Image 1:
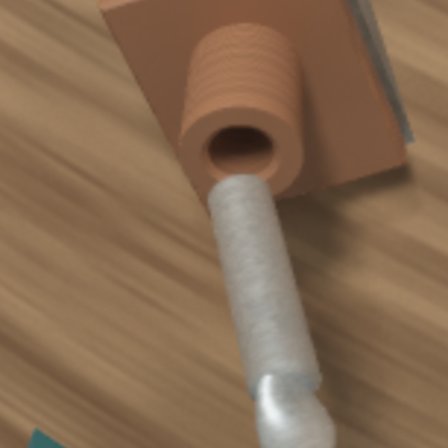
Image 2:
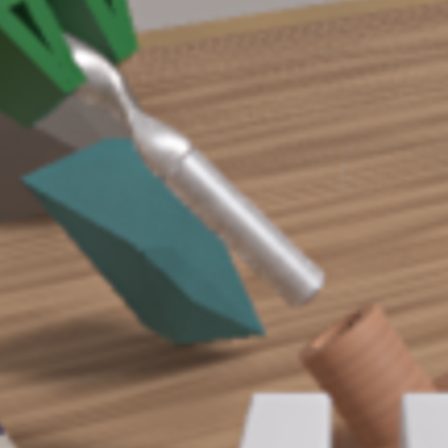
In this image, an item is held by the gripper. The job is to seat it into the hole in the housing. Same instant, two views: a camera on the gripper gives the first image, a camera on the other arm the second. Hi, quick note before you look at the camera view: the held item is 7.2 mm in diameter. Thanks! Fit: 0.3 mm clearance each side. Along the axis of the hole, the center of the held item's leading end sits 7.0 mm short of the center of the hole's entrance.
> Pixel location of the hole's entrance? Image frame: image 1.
[240, 155]
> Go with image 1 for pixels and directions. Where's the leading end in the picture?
[238, 193]
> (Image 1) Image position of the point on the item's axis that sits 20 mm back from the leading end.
[269, 320]
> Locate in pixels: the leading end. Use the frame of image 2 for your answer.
[311, 294]
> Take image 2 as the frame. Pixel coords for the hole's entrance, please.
[336, 330]
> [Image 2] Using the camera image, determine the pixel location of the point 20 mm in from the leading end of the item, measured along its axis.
[219, 205]
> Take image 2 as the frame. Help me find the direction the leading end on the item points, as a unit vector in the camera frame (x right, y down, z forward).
[0.70, 0.69, 0.17]
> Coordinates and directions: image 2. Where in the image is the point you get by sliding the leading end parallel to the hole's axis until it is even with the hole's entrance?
[336, 330]
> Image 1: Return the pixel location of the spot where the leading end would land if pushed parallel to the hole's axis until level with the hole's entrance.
[240, 156]
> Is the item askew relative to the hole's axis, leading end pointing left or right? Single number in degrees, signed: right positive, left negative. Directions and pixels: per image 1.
-11
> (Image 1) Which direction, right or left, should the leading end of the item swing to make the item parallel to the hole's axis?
Right
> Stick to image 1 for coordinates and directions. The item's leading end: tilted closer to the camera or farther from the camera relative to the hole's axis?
Closer
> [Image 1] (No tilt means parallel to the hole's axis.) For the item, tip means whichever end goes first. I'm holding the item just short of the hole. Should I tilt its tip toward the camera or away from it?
Away from the camera.
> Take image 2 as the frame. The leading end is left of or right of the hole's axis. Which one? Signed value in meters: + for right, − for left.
0.000
